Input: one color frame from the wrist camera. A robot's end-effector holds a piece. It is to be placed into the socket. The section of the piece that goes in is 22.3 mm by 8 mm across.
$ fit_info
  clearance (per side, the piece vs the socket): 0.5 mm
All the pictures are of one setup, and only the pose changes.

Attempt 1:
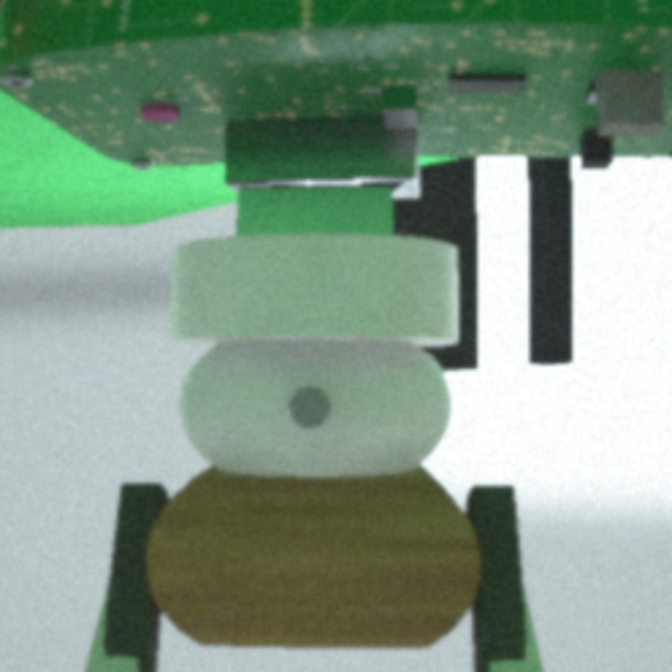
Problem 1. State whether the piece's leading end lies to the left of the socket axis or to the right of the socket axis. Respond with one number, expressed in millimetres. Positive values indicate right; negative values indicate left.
-1.4
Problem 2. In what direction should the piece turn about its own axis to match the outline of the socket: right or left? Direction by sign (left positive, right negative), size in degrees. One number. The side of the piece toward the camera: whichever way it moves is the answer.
+6.0
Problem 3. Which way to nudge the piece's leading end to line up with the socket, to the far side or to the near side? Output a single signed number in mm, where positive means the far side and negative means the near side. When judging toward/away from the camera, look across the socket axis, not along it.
+8.8
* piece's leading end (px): (315, 193)
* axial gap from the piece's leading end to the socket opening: 2.3 mm

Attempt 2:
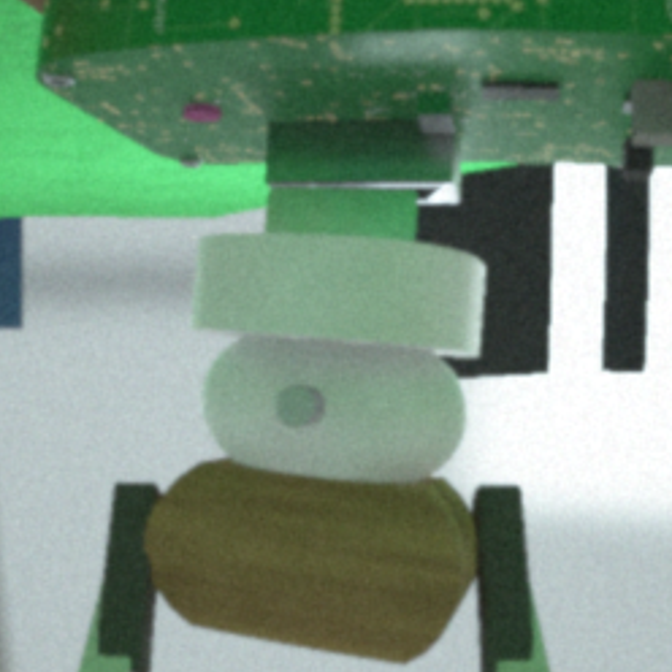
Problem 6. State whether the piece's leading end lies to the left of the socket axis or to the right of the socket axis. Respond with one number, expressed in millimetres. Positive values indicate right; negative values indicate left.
-2.4
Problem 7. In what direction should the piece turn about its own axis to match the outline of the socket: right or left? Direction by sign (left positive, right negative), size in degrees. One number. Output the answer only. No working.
-4.2
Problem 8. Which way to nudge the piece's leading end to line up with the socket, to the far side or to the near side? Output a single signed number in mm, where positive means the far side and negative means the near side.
+10.6
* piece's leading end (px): (349, 193)
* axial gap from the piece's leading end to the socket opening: 2.4 mm

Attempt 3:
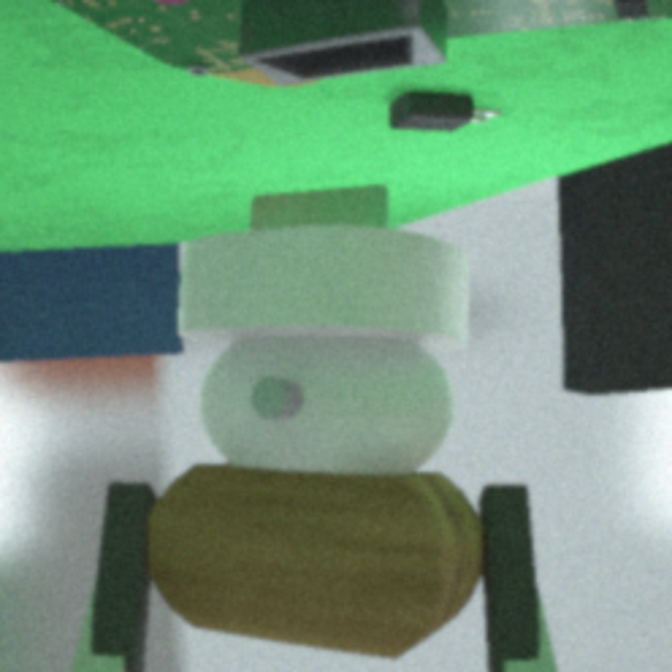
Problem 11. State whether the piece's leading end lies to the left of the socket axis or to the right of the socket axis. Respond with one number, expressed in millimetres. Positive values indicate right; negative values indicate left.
-1.7
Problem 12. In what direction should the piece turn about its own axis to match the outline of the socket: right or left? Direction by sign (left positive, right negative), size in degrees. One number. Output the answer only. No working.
-0.4
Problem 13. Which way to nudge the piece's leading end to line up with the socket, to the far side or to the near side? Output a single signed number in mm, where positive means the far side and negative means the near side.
-1.8
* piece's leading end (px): (329, 196)
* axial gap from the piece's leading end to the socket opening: 21.5 mm

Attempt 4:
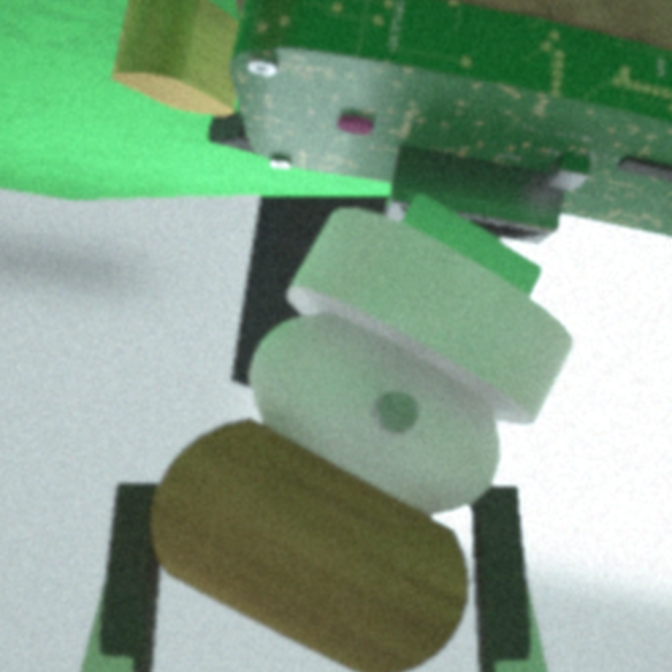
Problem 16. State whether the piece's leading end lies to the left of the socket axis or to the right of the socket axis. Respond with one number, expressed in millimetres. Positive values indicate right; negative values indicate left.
+1.3
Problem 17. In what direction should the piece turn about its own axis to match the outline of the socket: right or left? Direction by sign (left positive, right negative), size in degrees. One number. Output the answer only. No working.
+4.6
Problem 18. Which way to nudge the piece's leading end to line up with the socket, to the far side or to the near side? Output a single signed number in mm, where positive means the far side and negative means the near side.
+19.3
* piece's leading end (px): (476, 234)
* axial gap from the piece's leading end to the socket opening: 5.8 mm
